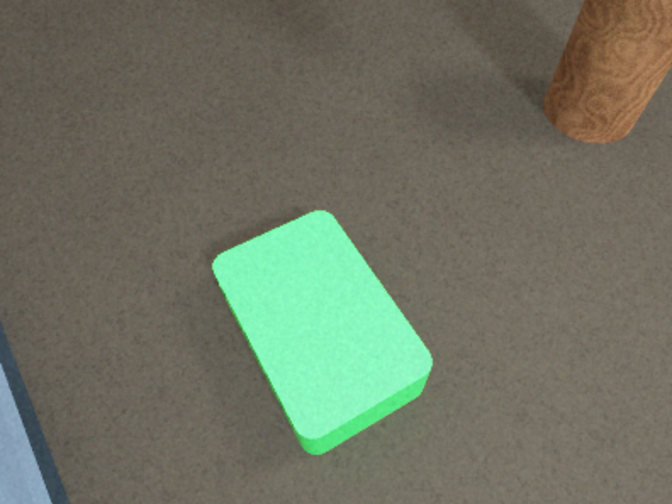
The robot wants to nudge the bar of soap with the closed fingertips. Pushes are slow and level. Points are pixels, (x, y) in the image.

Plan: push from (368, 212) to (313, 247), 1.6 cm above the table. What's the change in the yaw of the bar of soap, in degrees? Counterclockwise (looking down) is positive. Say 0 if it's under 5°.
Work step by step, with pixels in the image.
In the image, it goes mostly left.
The center of mass is at (318, 324). Projected to the push's height, it's at (317, 319).
The push's line passes above the center of mass.
Pushing left, above the center of mass, turns it counterclockwise.
Answer: 19
